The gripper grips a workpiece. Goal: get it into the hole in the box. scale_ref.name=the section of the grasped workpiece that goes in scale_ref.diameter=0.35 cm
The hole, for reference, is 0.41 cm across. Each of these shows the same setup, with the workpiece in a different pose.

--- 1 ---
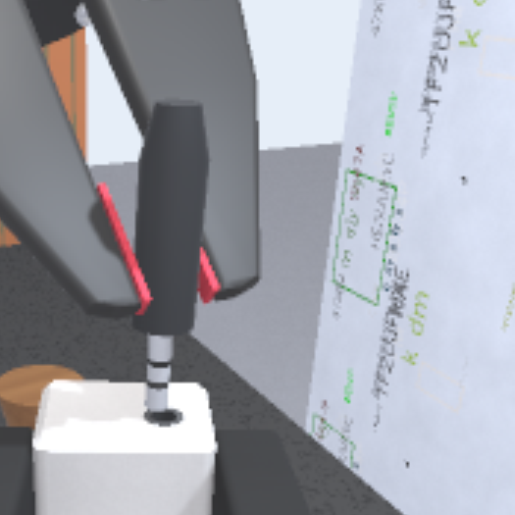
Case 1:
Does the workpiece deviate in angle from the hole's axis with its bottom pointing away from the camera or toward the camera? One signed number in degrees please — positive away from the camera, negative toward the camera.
-1.0

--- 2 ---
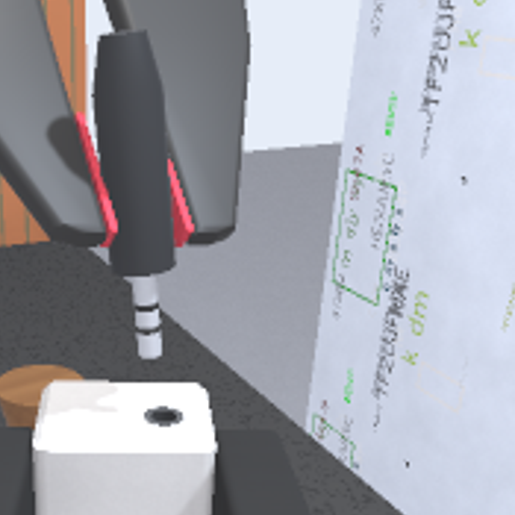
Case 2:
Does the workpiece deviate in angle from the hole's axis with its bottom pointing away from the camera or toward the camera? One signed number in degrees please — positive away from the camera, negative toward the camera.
-1.4

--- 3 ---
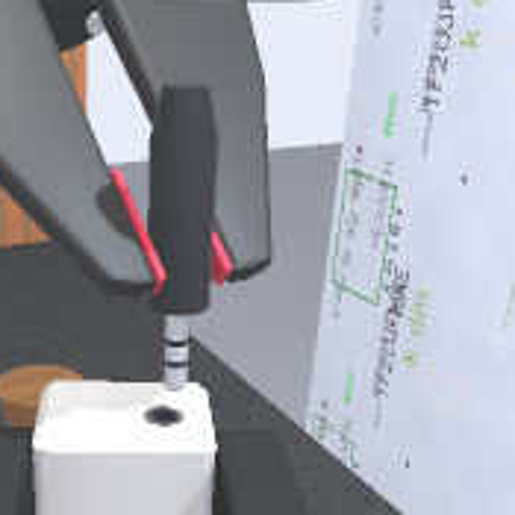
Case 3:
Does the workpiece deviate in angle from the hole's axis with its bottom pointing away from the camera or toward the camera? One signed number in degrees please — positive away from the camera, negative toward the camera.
+0.1

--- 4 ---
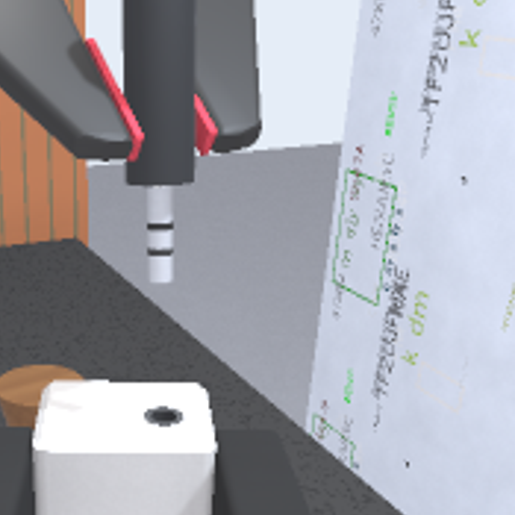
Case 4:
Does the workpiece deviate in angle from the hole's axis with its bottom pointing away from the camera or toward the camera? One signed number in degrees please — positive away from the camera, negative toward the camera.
-7.2

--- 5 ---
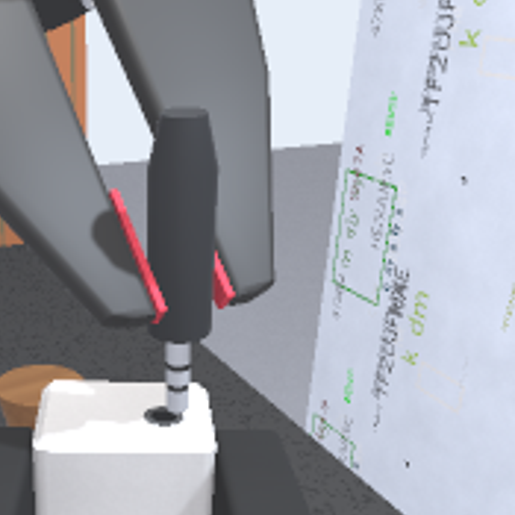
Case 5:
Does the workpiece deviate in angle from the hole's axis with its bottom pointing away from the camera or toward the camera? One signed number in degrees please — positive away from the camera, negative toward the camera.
+3.6
